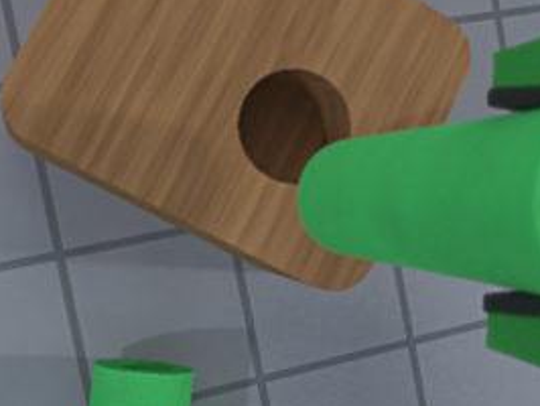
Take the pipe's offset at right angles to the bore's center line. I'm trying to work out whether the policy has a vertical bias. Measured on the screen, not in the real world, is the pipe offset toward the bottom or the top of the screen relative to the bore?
Bottom

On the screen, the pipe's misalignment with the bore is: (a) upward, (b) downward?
(b) downward

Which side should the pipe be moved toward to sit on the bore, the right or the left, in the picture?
left
